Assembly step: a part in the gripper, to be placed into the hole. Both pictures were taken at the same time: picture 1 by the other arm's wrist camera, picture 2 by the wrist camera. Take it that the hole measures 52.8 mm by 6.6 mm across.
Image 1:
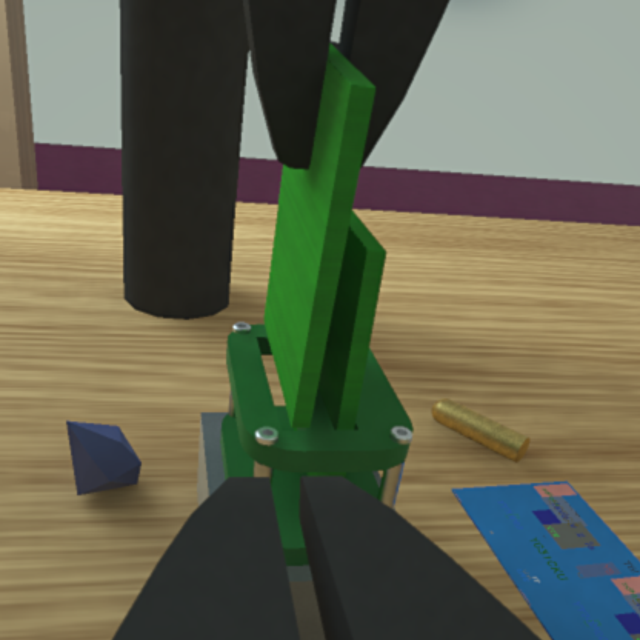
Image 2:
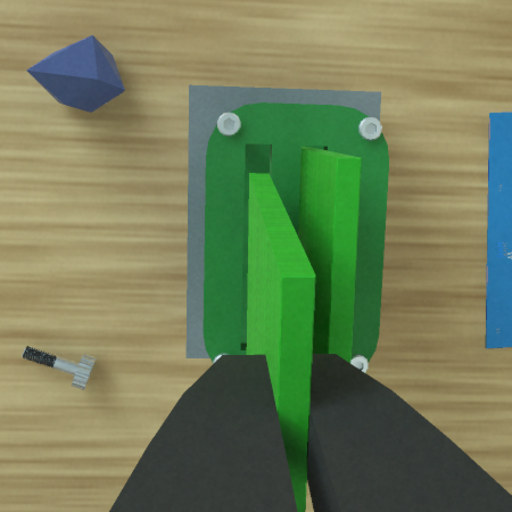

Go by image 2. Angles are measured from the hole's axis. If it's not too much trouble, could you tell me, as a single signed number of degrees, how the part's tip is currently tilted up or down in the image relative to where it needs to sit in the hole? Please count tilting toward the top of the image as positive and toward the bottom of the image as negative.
+6°
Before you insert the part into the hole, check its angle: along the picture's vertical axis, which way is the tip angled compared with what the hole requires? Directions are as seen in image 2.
Up
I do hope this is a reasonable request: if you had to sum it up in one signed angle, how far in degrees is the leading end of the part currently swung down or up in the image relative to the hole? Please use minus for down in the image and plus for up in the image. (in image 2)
+6°
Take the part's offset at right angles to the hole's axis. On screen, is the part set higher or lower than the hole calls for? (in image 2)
lower
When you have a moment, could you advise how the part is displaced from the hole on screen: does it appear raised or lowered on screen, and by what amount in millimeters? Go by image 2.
Lowered, 5.4 mm
